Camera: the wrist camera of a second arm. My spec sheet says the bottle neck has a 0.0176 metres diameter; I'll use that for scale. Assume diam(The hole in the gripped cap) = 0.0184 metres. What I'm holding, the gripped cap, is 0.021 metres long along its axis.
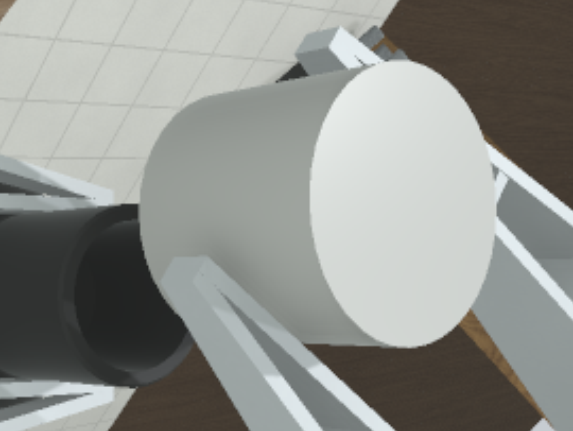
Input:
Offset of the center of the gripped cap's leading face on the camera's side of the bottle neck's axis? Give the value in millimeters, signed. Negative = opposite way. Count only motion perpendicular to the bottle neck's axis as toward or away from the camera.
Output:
-7.0

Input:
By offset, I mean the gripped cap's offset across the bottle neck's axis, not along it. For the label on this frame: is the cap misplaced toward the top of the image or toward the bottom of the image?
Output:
Top

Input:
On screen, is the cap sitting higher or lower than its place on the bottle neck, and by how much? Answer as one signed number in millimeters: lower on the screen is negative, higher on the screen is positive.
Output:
+7.1 mm

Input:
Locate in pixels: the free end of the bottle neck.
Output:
(136, 295)

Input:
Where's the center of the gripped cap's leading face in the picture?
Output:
(234, 217)

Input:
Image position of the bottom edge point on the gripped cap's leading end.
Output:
(238, 339)

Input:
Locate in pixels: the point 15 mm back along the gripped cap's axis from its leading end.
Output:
(353, 208)

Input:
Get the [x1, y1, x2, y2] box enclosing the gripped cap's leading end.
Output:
[137, 93, 318, 339]

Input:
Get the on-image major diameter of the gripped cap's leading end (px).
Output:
246

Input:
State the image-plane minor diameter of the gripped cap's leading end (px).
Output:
181

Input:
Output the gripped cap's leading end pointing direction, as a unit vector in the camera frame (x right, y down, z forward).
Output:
[-0.64, 0.00, 0.77]

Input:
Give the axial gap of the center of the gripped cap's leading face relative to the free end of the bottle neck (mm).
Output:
6.5

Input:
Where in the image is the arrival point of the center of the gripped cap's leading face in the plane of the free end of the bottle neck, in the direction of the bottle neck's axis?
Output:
(189, 220)

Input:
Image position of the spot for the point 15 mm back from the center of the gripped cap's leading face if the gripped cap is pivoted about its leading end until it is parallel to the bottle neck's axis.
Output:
(353, 208)
